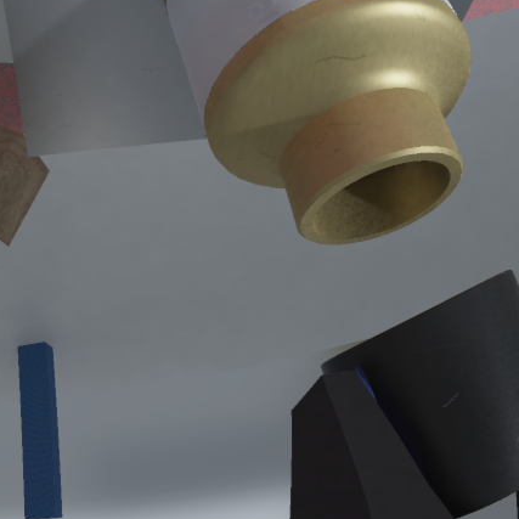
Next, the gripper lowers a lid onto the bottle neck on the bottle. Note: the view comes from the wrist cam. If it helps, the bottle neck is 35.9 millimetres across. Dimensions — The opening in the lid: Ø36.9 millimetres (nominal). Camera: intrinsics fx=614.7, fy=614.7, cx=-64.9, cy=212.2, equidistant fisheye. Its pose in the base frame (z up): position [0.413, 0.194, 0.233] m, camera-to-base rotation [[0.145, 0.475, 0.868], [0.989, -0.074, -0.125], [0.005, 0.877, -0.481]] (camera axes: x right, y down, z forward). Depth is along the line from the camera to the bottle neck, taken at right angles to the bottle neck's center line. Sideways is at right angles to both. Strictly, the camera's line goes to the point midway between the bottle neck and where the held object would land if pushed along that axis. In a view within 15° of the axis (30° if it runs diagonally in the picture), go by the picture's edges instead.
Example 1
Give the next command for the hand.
Tilt the lid's back end 7° to the left and 9° toward the viewer, pivoting on its leading end. Move the lid 4.7 mm toward the viewer. Then guide it straight on.
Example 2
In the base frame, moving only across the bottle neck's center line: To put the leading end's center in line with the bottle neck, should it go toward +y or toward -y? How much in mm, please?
-y, 2.8 mm
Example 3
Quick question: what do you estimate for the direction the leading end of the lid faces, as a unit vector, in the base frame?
[-0.05, -0.19, -0.98]
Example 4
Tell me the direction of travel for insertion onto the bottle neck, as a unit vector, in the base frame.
[0.00, 0.00, -1.00]
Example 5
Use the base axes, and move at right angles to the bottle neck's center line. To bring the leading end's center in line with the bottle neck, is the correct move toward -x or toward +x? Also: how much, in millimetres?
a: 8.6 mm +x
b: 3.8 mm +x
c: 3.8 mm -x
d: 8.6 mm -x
c
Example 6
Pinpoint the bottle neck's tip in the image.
(382, 203)
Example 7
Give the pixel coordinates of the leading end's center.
(417, 320)
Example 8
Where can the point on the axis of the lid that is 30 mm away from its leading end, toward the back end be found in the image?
(465, 474)
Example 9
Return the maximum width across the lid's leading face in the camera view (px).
214 px
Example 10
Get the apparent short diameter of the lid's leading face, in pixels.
10 px
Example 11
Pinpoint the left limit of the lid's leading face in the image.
(321, 365)
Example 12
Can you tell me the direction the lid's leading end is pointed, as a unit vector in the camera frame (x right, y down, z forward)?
[-0.20, -0.87, 0.45]
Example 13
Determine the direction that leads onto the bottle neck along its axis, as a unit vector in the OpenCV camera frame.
[0.00, -0.88, 0.48]
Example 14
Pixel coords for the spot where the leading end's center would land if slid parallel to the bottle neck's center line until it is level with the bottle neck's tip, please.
(385, 212)
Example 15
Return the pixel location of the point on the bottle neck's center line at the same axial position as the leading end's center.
(416, 315)
